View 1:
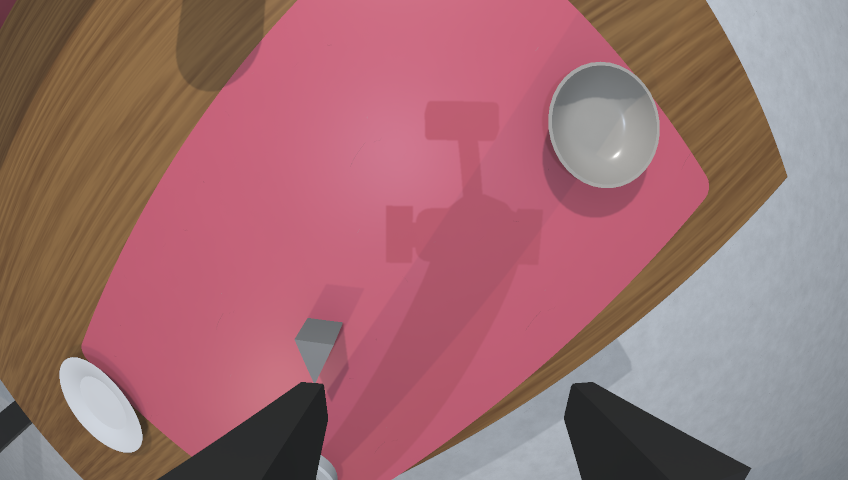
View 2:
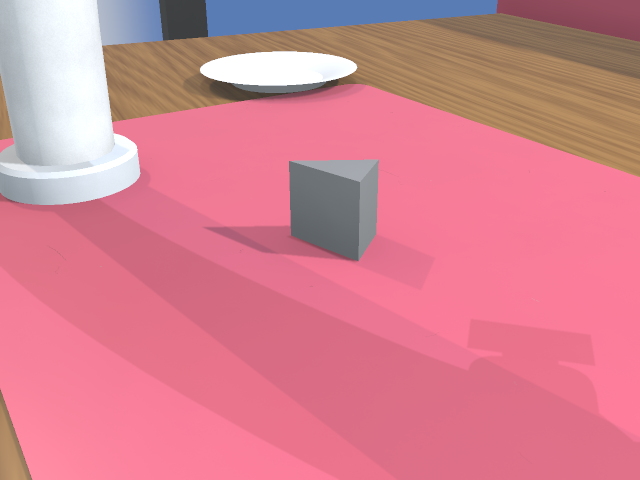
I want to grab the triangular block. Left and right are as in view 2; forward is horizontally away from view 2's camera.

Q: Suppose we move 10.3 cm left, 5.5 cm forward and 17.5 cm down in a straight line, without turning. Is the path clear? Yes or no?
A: Yes
